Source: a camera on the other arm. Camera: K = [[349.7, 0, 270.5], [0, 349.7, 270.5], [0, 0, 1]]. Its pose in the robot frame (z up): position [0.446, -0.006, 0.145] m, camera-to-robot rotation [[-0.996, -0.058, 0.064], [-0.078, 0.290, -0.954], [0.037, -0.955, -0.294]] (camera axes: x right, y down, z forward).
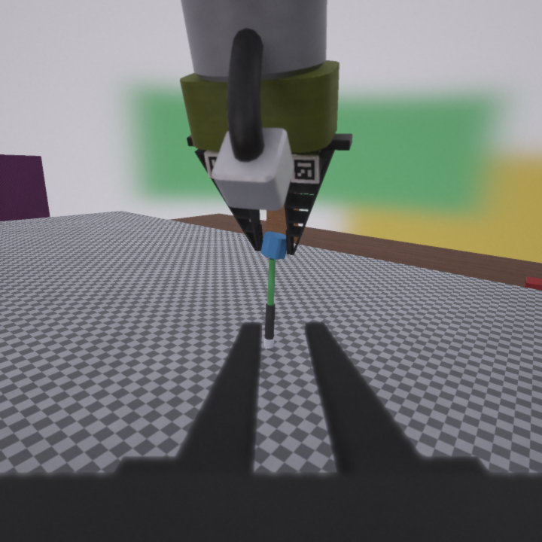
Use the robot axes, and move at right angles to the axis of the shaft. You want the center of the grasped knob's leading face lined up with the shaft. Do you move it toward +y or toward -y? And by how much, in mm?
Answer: Unclear from this view: probably between 5.0 mm -y and 7.0 mm +y. A closer look or another angle would help.
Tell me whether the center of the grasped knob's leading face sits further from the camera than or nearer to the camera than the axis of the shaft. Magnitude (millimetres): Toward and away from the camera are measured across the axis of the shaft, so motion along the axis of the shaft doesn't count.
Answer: Unclear from this view: somewhere between 5.0 mm nearer and 8.0 mm further. A closer look or another angle would help.
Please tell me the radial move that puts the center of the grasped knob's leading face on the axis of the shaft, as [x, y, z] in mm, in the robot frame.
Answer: [0.3, 1.4, 0.0]
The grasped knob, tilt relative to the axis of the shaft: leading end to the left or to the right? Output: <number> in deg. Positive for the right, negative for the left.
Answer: -9
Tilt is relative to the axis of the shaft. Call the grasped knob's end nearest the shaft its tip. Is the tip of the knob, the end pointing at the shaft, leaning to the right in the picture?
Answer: No
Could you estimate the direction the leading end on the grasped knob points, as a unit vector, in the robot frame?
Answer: [0.16, -0.02, -0.99]
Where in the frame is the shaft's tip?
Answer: (272, 259)
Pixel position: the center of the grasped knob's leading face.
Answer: (272, 255)
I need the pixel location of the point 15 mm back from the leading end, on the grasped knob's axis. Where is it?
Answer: (276, 236)
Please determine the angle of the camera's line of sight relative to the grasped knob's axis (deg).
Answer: 74°
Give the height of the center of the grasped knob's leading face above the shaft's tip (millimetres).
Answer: 2.6 mm
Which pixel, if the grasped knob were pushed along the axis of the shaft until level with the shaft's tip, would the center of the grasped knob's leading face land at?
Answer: (272, 258)
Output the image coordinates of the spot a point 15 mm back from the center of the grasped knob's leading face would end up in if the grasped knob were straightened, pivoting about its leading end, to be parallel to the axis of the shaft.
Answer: (273, 236)
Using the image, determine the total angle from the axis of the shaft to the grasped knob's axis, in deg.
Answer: 9°
